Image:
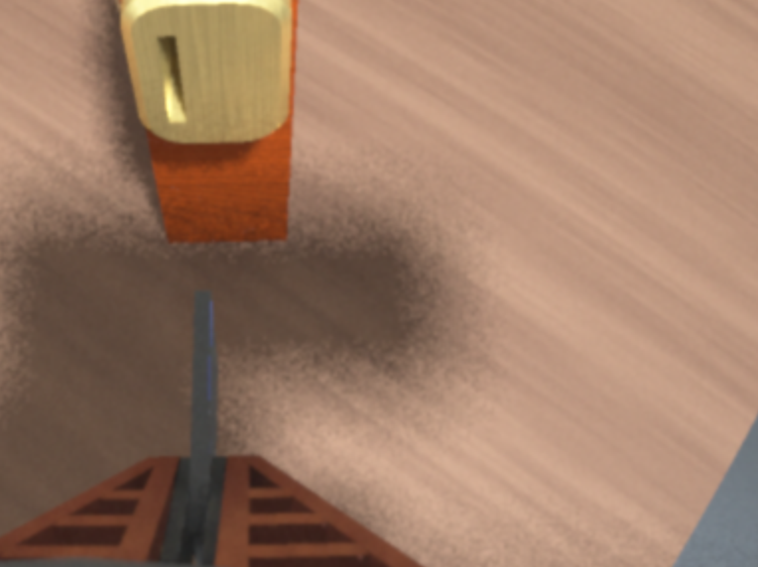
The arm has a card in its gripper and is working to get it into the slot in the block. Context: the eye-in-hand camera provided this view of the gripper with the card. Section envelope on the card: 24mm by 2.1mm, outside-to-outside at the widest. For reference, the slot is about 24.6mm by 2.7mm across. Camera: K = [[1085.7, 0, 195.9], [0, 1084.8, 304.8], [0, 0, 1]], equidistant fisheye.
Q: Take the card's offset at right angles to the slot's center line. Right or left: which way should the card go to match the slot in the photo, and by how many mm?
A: Left, 5.0 mm

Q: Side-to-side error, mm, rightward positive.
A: 5.0 mm

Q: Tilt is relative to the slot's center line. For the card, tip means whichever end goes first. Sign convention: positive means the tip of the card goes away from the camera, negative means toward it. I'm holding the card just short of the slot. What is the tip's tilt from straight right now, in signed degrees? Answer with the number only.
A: 6

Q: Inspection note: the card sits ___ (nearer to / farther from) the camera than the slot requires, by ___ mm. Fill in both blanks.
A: Farther from, 1.0 mm

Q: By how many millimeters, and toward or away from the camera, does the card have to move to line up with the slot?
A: 1.0 mm toward the camera.
